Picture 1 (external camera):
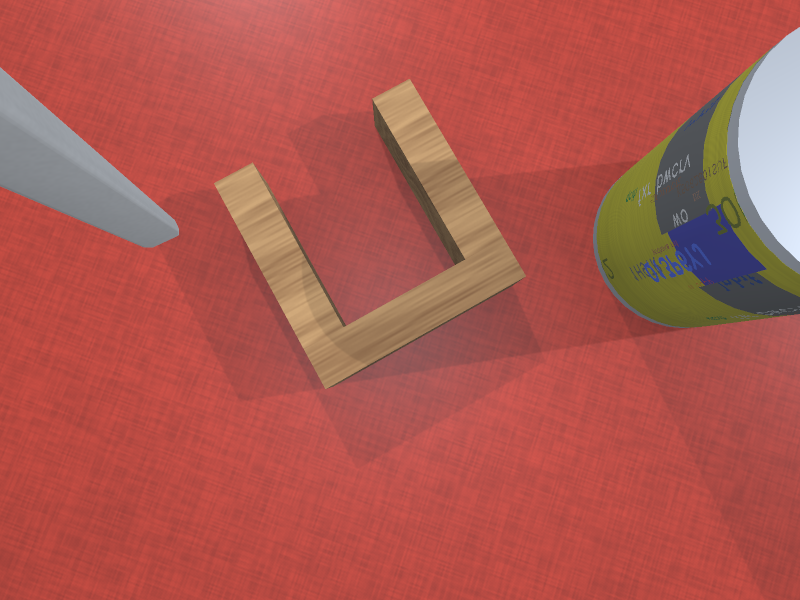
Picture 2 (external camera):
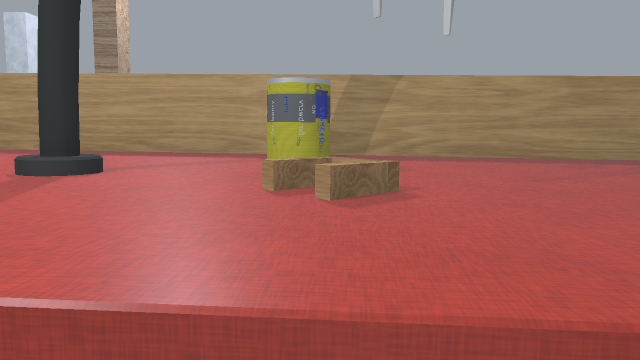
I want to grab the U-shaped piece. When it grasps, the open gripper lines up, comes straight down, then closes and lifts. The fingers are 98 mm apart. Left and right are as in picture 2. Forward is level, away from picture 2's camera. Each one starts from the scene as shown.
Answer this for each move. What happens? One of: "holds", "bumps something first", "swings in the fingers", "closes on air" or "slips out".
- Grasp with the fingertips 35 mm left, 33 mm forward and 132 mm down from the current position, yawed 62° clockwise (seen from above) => slips out
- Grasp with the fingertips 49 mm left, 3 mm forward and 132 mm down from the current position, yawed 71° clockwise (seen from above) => bumps something first
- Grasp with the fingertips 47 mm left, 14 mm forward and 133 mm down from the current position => holds
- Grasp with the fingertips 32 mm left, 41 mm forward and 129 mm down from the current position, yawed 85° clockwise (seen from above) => closes on air
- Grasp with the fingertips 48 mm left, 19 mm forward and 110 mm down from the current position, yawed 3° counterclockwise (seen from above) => closes on air
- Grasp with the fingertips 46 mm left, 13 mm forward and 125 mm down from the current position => holds
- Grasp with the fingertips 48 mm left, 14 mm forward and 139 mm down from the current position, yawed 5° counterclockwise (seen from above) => holds
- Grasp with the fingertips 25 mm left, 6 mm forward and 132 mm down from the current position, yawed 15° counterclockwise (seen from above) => bumps something first
